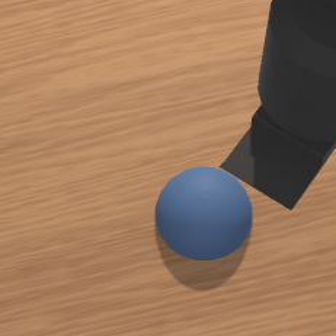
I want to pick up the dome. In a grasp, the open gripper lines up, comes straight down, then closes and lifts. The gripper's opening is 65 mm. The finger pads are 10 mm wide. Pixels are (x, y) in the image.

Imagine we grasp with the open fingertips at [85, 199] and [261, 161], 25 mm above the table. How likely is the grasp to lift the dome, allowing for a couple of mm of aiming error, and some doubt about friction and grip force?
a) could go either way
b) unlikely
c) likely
b
